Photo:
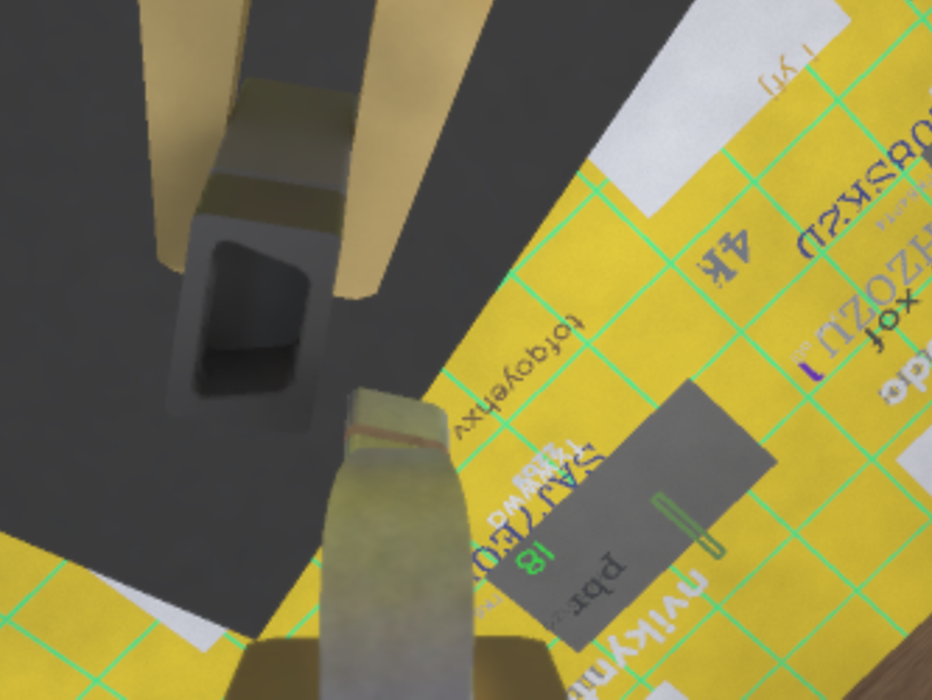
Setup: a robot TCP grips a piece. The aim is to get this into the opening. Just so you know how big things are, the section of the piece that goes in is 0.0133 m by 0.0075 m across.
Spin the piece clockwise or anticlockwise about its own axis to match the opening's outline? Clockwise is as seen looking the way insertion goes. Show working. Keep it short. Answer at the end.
Across its leading end, its midline runs from (350, 461) to (444, 460)
Matched to the opening, that would run from (351, 454) to (443, 467)
So it's rolled about 9° anticlockwise
Answer: Clockwise
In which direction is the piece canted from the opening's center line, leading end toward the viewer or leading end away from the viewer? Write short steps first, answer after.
If it were straight, the piece would be seen about 31° from end-on
It's seen about 34° from end-on
Its tail end leans 34 - 31 = 3° away from the viewer, so its leading end points toward the viewer
Answer: Toward
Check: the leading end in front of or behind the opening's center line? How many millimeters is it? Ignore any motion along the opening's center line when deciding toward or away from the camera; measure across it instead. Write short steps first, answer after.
Leading end at (397, 461), opening at (252, 326)
Gap along the axis ≈ 6.0 mm
Pushed straight in, it lands at (398, 420)
Its miss has a component of 79.5 px away from the viewer
Scale that way ≈ 11.47 px/mm
Offset = 79.5 / 11.47 = 6.9 mm
Answer: Behind, 6.9 mm
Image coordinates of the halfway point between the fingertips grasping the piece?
(396, 667)
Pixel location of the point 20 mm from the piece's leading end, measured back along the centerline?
(396, 648)
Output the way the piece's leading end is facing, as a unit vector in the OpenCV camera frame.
[-0.03, -0.30, 0.95]
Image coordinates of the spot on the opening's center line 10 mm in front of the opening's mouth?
(237, 389)
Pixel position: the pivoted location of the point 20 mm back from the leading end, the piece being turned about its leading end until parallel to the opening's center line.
(395, 634)
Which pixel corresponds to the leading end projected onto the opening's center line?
(243, 362)
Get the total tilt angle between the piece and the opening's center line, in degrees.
3 degrees
